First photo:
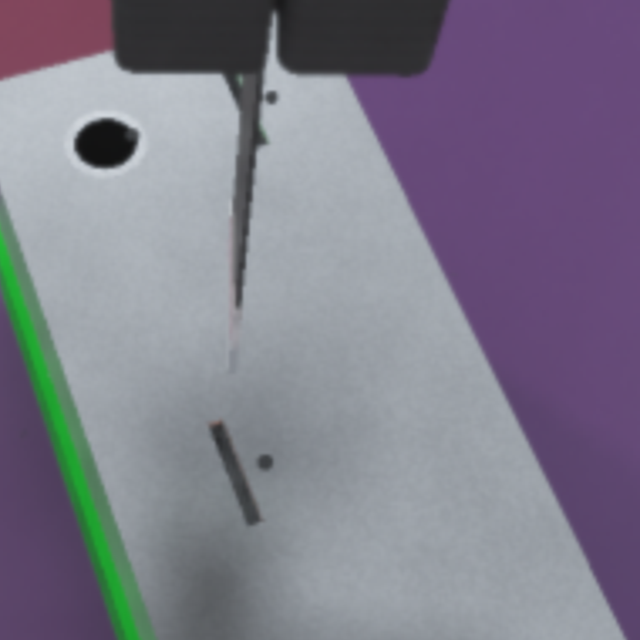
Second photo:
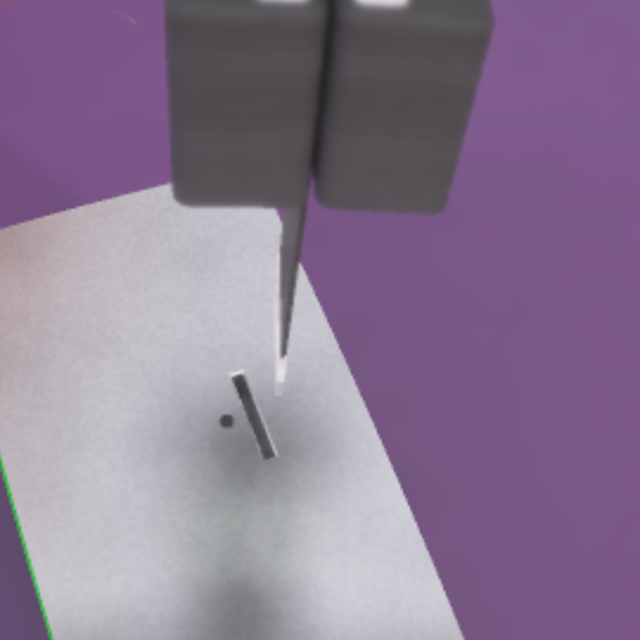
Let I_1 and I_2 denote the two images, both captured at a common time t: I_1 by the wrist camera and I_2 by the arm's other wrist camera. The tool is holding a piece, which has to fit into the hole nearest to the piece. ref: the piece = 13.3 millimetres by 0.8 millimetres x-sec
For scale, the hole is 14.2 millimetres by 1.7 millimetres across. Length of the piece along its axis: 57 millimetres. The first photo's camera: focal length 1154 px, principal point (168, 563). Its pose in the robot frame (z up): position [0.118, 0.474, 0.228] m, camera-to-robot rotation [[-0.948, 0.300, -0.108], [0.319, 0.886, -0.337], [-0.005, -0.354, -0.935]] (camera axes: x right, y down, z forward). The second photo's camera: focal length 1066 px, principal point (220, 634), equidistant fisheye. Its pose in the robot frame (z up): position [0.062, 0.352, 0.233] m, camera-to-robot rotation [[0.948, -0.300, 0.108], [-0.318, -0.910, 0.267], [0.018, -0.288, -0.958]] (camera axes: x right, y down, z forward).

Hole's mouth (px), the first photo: (234, 472)
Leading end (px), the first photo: (230, 320)
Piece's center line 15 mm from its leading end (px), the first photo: (240, 215)
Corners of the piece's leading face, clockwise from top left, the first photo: (225, 270), (233, 270), (236, 373), (227, 373)
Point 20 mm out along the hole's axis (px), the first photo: (244, 391)
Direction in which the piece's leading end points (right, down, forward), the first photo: [-0.01, 0.45, 0.89]
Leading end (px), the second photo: (277, 343)
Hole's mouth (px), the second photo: (253, 414)
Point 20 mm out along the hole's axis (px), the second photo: (260, 338)
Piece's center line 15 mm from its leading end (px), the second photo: (285, 281)
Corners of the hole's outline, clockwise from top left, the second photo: (231, 375), (242, 372), (275, 455), (264, 458)
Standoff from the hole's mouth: 2.6 cm
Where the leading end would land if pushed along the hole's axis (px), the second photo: (265, 444)
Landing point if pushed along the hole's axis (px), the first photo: (221, 437)
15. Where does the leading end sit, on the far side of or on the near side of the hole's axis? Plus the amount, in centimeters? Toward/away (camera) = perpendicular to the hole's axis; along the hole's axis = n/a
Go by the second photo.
Near side, 0.5 cm
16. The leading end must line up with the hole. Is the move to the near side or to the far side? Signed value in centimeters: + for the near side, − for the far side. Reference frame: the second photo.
-0.5
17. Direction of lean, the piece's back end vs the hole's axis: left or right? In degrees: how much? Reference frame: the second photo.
0°
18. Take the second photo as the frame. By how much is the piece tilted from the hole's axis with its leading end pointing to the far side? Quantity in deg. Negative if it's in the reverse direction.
6
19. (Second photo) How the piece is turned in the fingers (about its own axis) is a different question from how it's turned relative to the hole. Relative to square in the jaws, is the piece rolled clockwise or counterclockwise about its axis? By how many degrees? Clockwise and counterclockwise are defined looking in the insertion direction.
0°
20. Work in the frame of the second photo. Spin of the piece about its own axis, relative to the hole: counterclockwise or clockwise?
Clockwise
